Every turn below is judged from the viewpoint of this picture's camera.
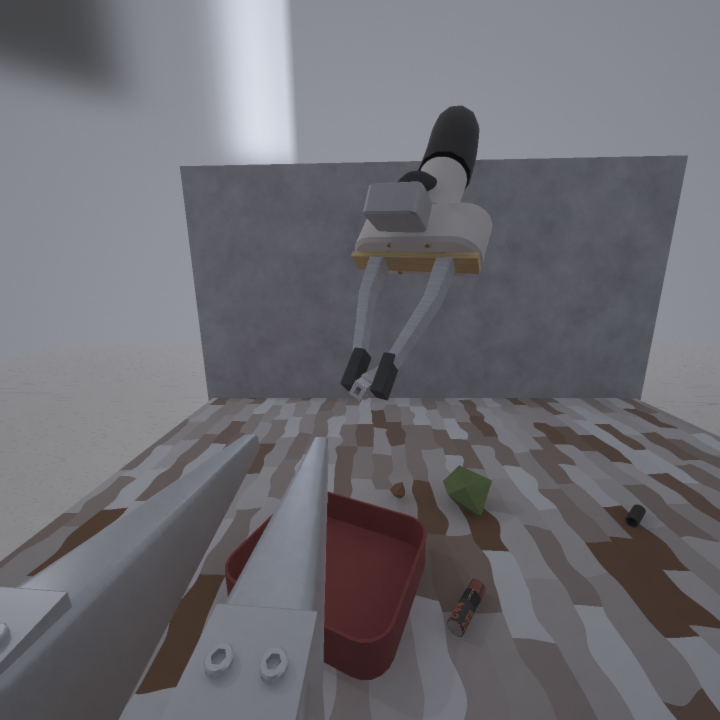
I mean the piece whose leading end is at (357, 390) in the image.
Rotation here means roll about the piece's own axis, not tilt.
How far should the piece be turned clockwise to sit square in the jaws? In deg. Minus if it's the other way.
-24
